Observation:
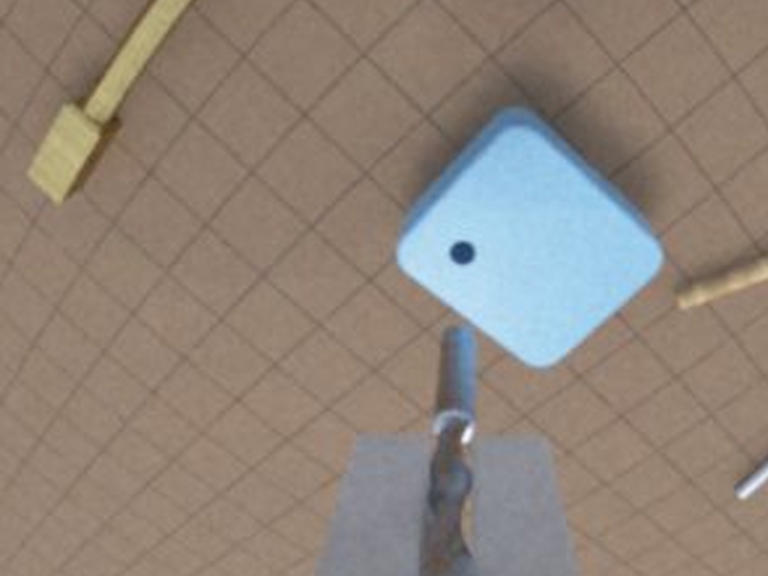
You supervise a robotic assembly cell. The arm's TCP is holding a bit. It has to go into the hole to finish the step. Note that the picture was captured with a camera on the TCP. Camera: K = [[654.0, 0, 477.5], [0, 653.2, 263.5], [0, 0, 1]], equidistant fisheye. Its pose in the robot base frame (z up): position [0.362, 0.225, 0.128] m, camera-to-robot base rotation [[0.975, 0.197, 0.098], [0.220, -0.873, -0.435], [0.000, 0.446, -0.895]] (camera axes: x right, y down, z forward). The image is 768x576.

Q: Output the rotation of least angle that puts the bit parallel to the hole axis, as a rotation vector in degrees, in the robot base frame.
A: [8, 1, 0]

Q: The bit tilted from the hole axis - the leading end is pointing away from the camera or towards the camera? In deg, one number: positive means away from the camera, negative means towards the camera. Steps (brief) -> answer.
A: Leading end at [458, 338]
30 mm back along its center line: [452, 454]
If it were straight, that would be at [452, 481]
The difference has a component of 25.3 px towards the camera
At about 6.3 px/mm, that's 25.3 / 6.3 = 4.0 mm
Its tail end leans asin(4.0 / 30) = 8° that way, so its leading end points away from the camera
Answer: 8

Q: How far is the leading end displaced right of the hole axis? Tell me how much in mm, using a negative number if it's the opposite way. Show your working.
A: Leading end at [458, 338], hole at [462, 253]
Gap along the axis ≈ 29.9 mm
Pushed straight in, it lands at [462, 253]
Its miss has a component of 0.1 px right
Scale that way ≈ 5.24 px/mm
Offset = 0.1 / 5.24 = 0.0 mm
Answer: 0.0

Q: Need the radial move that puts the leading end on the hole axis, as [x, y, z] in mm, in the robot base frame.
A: [0.0, 0.0, 0.0]

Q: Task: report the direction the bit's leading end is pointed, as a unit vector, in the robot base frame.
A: [0.03, -0.13, -0.99]
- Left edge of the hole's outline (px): [448, 252]
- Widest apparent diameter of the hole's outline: 28 px
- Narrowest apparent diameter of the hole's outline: 25 px
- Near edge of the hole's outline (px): [463, 240]
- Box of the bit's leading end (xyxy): [445, 326, 471, 350]
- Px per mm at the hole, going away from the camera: 4.7
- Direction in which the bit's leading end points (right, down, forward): [0.00, -0.32, 0.95]
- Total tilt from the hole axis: 8°
